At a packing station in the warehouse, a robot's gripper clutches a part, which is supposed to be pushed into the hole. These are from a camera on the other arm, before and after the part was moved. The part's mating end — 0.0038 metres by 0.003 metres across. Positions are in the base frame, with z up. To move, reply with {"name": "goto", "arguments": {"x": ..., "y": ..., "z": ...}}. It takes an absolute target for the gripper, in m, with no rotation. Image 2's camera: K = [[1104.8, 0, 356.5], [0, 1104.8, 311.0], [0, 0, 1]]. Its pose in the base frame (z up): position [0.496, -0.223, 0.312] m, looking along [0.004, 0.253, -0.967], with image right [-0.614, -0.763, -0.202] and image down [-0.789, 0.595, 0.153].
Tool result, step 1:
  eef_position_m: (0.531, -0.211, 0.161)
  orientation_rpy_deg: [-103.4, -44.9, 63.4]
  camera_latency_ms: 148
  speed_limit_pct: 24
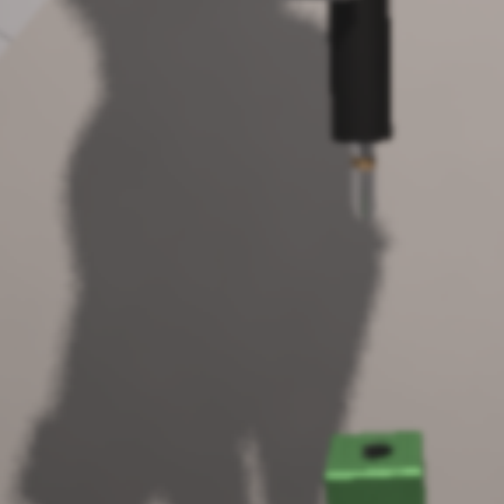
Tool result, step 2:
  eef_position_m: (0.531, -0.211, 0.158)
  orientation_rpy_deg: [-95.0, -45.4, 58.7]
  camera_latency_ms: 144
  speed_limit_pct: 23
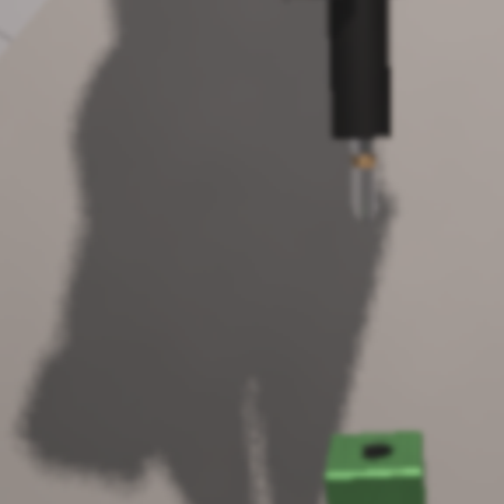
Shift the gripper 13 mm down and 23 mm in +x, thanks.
{"name": "goto", "arguments": {"x": 0.554, "y": -0.211, "z": 0.145}}
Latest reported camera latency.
144 ms
